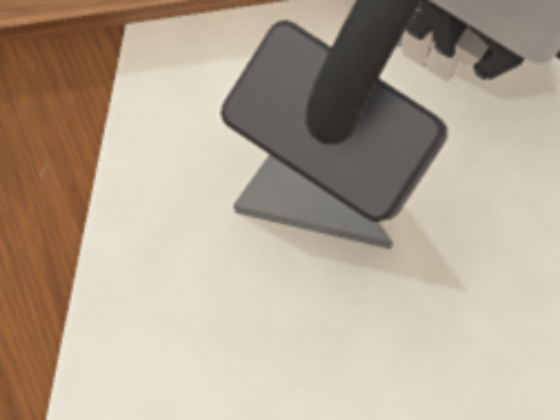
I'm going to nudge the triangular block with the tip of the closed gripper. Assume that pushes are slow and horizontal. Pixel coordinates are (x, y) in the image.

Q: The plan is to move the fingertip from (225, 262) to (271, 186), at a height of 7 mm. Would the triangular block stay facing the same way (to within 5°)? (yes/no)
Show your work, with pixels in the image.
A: In the image, it goes mostly up.
The center of mass is at (308, 190).
The push's line passes left of the center of mass.
Pushing up, left of the center of mass, turns it clockwise.
Answer: no
